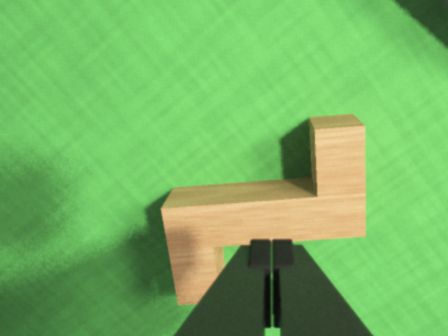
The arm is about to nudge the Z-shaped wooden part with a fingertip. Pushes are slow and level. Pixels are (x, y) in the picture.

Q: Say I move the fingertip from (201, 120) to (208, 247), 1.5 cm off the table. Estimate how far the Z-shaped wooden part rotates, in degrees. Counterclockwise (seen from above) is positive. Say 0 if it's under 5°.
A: 34
